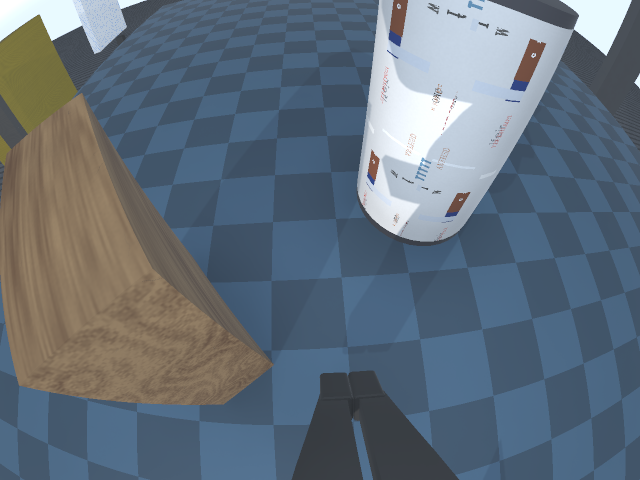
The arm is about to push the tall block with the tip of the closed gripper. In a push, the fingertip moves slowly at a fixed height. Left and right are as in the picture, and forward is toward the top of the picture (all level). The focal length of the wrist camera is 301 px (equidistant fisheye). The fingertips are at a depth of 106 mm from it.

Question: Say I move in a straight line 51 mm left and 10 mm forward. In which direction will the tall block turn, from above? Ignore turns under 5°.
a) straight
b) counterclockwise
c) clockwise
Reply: c

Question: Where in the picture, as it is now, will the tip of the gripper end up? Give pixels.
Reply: [218, 355]

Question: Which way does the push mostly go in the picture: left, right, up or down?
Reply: left
